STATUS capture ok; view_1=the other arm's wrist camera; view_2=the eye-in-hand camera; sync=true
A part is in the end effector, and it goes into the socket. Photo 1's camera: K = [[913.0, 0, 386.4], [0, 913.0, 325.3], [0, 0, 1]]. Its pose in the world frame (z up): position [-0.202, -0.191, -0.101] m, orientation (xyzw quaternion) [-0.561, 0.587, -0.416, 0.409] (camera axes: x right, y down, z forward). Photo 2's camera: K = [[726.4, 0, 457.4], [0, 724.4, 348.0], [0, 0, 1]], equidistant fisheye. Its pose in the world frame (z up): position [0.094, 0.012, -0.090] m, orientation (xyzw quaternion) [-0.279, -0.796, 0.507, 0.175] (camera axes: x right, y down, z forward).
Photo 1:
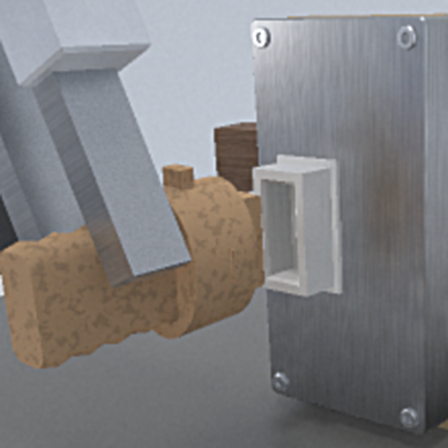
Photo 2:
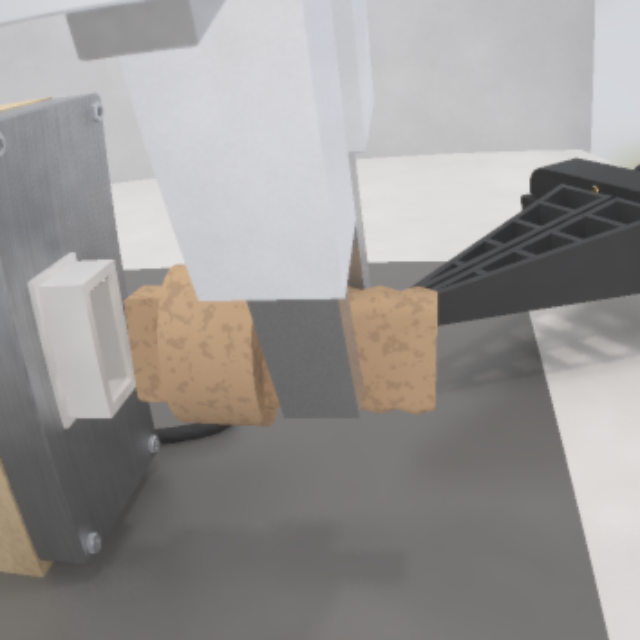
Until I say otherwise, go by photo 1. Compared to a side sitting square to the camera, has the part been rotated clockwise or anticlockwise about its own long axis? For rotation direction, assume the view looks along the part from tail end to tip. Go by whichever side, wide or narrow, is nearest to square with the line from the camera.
Clockwise
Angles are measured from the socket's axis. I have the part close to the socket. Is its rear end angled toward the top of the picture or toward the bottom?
Bottom
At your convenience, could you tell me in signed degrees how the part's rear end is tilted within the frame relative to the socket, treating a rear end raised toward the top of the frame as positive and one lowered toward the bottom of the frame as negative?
-2°
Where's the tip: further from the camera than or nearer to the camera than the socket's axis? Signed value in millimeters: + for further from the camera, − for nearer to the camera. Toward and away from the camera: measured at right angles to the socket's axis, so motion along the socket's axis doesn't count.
3.0
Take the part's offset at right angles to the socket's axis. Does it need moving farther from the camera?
No.
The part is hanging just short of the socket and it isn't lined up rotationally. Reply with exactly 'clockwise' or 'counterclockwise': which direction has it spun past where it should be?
clockwise
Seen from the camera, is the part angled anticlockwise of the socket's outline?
No
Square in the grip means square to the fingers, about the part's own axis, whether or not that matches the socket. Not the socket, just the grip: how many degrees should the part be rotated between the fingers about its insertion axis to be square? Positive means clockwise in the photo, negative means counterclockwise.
-28°
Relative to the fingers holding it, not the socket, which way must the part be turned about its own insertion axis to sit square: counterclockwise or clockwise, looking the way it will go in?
Counterclockwise
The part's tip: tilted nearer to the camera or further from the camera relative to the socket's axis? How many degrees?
1 degree nearer
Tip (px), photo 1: [250, 237]
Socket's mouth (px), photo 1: [279, 232]
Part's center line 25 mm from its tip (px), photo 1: [186, 258]
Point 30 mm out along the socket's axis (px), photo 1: [205, 253]
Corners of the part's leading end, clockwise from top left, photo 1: [236, 191], [260, 196], [264, 282], [241, 276]
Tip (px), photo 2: [137, 343]
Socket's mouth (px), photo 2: [111, 338]
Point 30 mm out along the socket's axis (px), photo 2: [217, 337]
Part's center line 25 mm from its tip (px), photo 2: [230, 346]
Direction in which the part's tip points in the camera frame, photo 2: [-1.00, -0.03, -0.01]
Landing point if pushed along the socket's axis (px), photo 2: [106, 343]
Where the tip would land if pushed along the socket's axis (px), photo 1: [272, 231]
